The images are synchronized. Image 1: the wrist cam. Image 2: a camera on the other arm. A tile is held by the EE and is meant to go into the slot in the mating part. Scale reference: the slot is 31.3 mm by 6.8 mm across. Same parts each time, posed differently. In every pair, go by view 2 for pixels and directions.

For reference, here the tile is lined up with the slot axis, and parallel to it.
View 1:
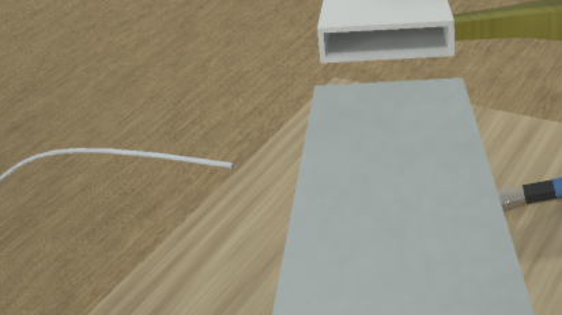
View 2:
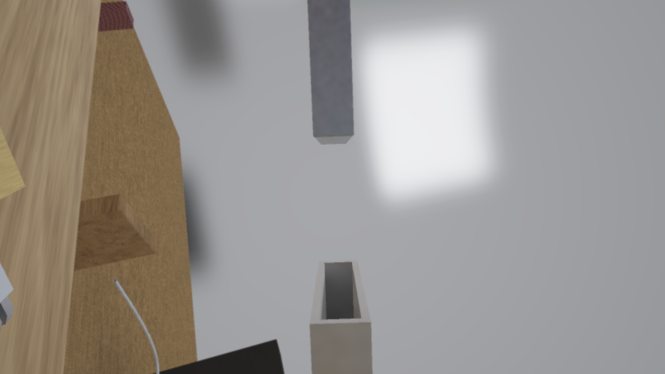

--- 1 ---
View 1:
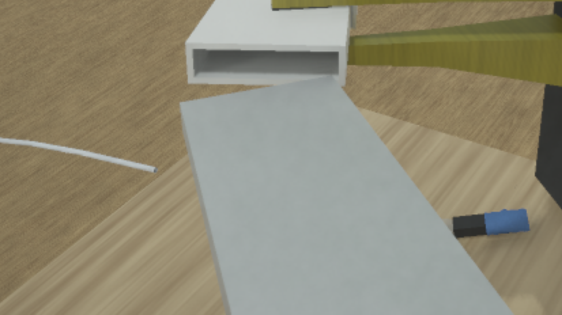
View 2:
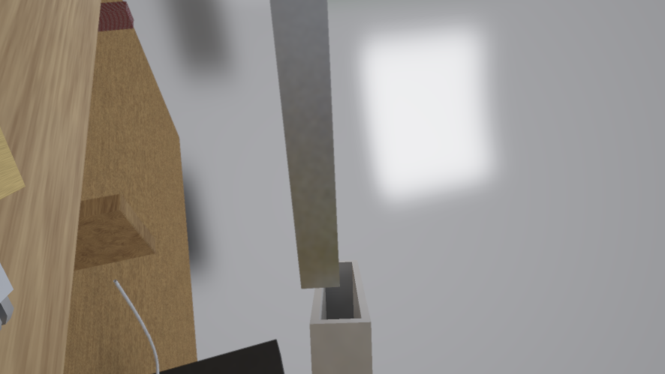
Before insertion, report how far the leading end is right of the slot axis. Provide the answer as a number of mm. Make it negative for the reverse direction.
-3.4
